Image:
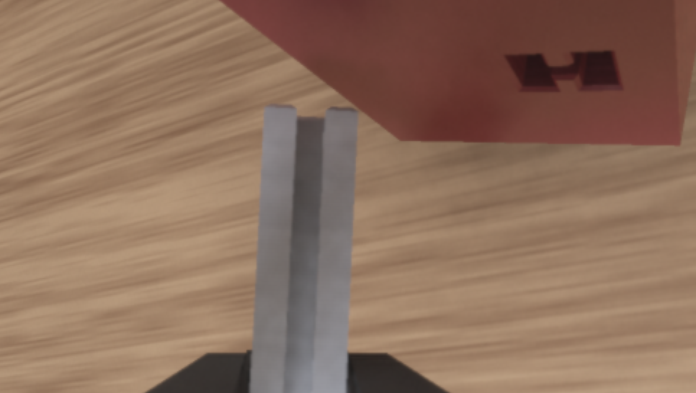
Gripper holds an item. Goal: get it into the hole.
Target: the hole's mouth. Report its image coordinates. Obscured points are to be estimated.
(561, 73)
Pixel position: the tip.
(310, 119)
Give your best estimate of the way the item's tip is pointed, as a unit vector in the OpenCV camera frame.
[0.05, -1.00, 0.04]
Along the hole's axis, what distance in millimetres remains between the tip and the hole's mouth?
7.2 mm
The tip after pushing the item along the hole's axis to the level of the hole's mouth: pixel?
(319, 57)
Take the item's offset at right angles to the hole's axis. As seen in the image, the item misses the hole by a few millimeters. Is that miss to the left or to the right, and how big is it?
To the left, 26.6 mm
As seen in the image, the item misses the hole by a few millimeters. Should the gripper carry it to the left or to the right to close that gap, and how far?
To the right, 26.6 mm
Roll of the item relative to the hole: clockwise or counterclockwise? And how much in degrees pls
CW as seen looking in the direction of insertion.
Clockwise, 29°
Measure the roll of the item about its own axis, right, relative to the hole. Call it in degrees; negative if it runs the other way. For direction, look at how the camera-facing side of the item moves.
29
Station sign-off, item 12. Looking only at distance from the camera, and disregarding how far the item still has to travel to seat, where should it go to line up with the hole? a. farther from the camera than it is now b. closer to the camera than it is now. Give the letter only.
b
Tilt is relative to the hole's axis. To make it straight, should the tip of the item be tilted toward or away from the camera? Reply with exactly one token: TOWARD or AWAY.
TOWARD
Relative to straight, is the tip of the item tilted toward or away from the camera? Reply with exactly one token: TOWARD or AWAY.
AWAY
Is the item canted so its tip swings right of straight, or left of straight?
Left
